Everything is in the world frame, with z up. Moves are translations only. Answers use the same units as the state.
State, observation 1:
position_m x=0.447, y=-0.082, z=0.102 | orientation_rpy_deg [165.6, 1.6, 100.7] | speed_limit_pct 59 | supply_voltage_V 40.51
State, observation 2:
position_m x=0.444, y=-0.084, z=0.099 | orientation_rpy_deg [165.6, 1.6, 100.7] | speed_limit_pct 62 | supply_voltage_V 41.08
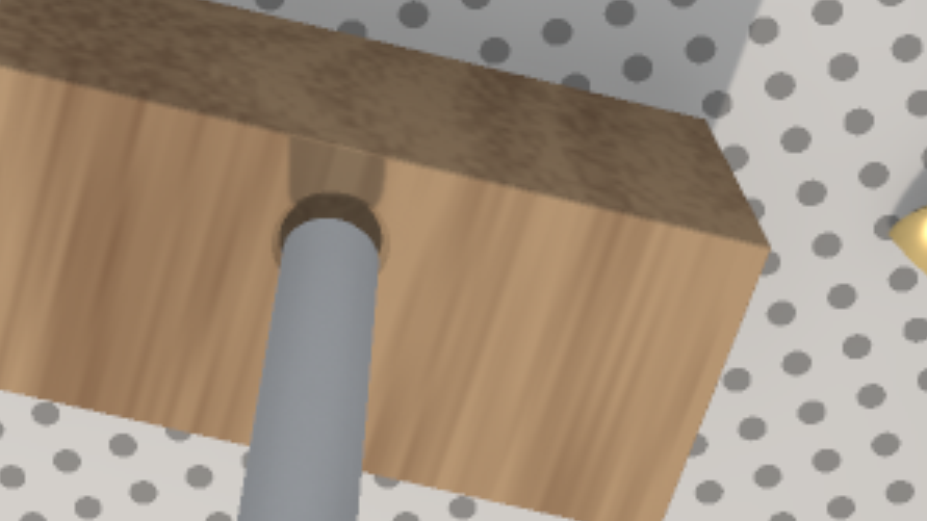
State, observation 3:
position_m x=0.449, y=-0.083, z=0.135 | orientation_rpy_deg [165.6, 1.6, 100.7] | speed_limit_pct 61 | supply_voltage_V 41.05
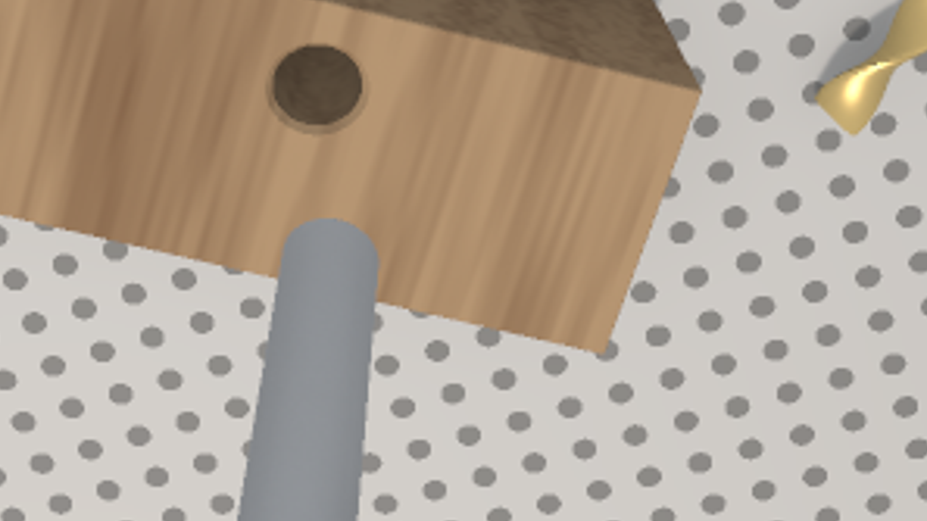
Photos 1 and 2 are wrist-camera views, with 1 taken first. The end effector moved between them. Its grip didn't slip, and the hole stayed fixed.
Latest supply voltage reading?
41.05 V
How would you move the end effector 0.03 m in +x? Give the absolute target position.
x=0.479, y=-0.083, z=0.135
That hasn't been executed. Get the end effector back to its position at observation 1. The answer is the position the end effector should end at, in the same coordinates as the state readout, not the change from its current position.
x=0.447, y=-0.082, z=0.102
